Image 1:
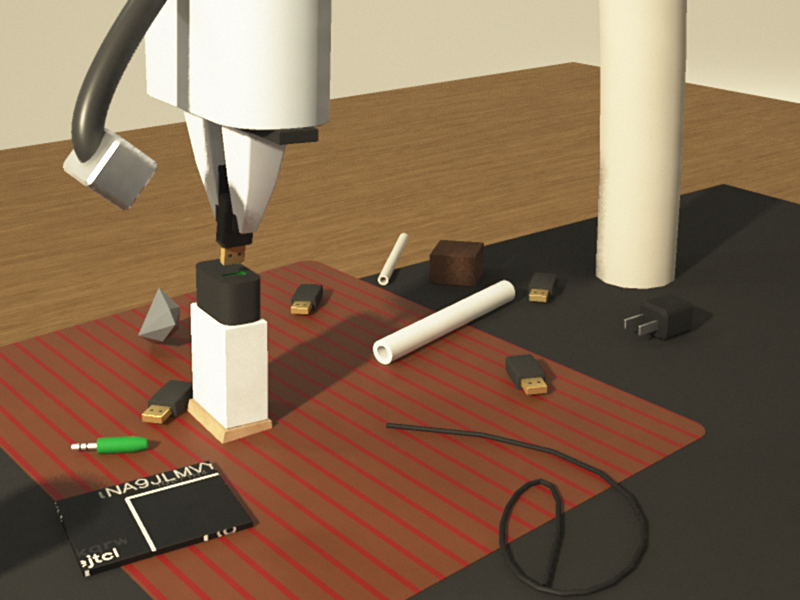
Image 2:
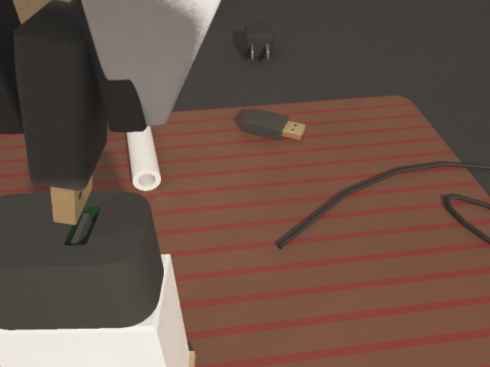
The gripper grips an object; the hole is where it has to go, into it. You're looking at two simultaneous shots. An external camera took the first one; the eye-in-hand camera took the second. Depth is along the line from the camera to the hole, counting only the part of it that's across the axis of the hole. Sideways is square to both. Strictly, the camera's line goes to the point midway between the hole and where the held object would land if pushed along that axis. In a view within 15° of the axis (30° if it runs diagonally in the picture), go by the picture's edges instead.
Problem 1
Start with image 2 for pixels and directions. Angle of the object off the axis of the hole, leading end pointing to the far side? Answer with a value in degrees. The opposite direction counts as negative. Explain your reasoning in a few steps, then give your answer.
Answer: If it were straight, the object would be seen about 53° from end-on
It's seen about 45° from end-on
Its tail end leans 53 - 45 = 8° to the near side, so its leading end points to the far side
Final answer: +8

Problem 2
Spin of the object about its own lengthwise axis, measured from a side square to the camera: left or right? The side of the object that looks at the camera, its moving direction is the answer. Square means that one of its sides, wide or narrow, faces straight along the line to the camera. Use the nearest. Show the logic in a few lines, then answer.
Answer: Across its leading end, its midline runs from (63, 202) to (84, 205)
Square to the camera, that would run from (62, 204) to (85, 203)
So it's rolled about 19° left
Final answer: Left

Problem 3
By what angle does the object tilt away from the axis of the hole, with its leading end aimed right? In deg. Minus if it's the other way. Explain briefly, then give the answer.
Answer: Leading end at (73, 204)
30 mm back along its center line: (67, 77)
If it were straight, that would be at (23, 70)
The difference has a component of 39.0 px right
At about 6.43 px/mm, that's 39.0 / 6.43 = 6.1 mm
Its tail end leans asin(6.1 / 30) = 12° that way, so its leading end points left
Final answer: -12
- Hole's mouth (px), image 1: (233, 274)
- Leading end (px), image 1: (232, 262)
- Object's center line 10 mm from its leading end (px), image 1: (233, 245)
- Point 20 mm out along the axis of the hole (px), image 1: (233, 238)
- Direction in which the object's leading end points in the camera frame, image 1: [-0.15, 0.83, 0.53]
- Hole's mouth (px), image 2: (83, 224)
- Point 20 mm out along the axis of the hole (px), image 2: (56, 152)
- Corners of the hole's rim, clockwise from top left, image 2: (80, 206), (101, 206), (86, 245), (62, 245)
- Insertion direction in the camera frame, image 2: [0.01, 0.78, 0.63]
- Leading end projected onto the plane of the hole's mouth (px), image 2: (82, 227)
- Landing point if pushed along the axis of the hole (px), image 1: (232, 274)
